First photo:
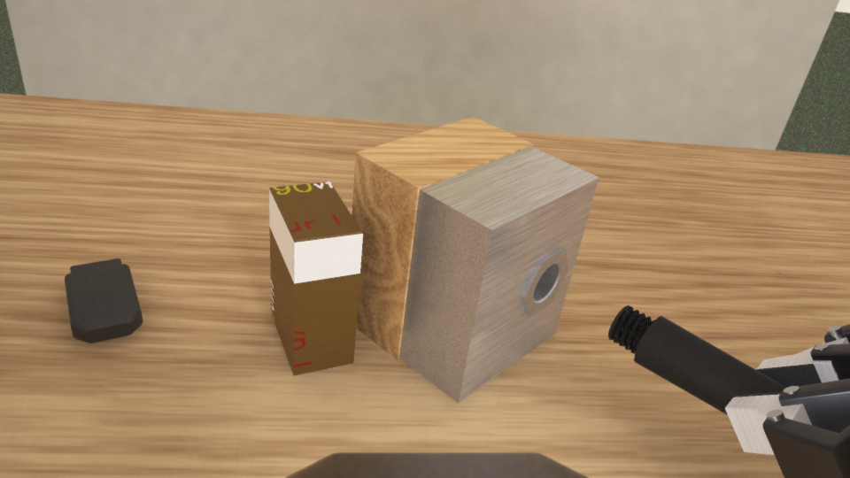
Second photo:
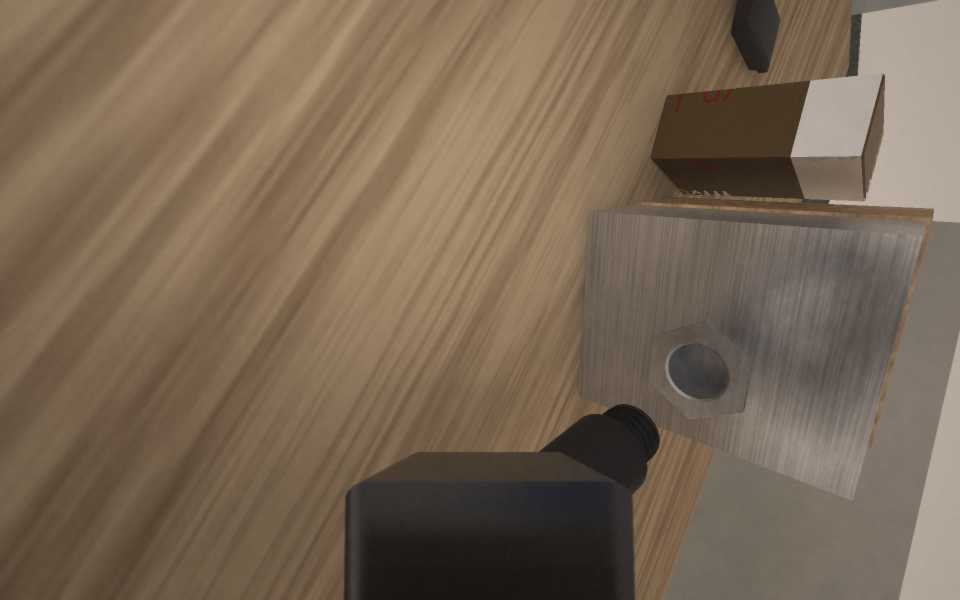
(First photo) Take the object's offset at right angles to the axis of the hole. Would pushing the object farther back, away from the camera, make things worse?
Yes
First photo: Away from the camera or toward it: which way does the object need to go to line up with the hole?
toward
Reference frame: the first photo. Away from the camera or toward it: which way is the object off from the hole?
away
